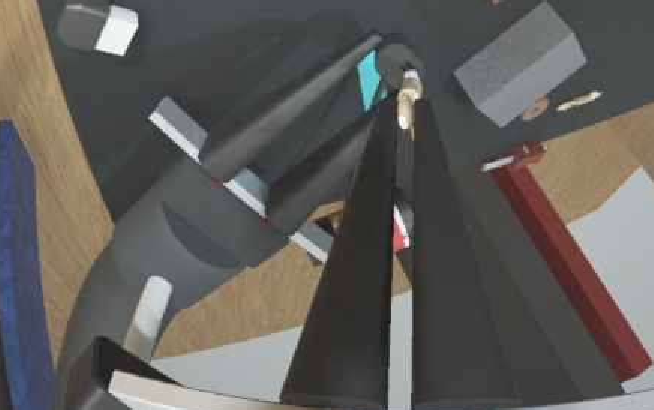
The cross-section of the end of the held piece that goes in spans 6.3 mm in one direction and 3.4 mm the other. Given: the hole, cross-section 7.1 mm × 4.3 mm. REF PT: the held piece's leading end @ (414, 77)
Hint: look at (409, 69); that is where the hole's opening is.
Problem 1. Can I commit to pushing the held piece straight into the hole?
No. Tilt the held piece's tail end 6.4 deg to the right and 11.7 deg away from the viewer, pivoting on its leading end. Turn it 28.0 deg anticlockwise, as seen from its tail end. Shift the held piece 1 mm to the left and 1 mm toward the viewer. Then push it straight in.
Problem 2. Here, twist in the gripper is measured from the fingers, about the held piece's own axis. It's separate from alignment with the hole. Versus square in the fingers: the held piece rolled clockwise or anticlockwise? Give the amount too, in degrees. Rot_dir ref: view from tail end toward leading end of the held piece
17.2 deg anticlockwise
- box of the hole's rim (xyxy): [400, 61, 418, 77]
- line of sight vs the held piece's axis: 13.9 deg
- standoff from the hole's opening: 7 mm
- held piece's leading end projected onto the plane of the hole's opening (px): (413, 71)
